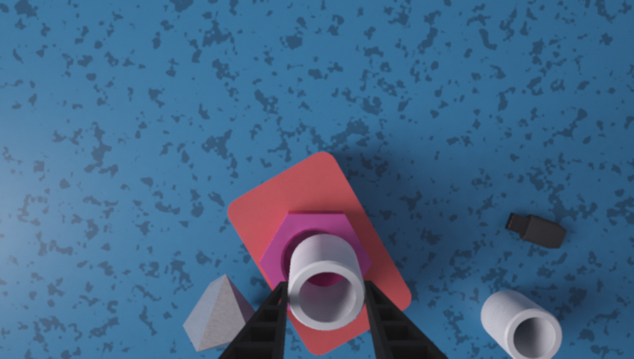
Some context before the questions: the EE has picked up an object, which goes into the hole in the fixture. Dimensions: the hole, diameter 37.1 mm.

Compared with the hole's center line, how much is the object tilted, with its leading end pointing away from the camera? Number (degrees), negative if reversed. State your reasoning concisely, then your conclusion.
If it were straight, the object would be seen about 18° from end-on
It's seen about 28° from end-on
Its tail end leans 28 - 18 = 10° further from the camera, so its leading end points nearer to the camera
Answer: -10

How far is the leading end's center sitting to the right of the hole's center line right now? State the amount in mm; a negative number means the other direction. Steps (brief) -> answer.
Leading end at (324, 265), hole at (315, 262)
Gap along the axis ≈ 5.5 mm
Pushed straight in, it lands at (323, 262)
Its miss has a component of 7.9 px to the right
Scale that way ≈ 1.77 px/mm
Offset = 7.9 / 1.77 = 4.5 mm
Answer: 4.5
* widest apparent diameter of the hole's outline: 65 px
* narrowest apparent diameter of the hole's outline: 64 px
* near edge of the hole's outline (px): (313, 230)
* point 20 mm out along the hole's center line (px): (316, 274)
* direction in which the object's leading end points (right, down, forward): [-0.02, -0.25, 0.97]
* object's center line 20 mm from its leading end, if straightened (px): (325, 277)
